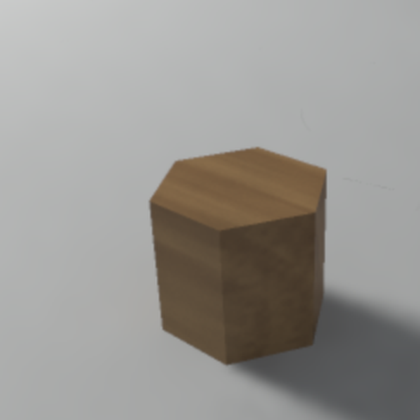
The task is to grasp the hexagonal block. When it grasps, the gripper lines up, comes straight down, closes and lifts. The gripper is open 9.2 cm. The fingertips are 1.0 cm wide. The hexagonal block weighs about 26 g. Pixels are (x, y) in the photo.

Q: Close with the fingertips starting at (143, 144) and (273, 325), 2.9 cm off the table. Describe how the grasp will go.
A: It's held firmly, and lifts cleanly.
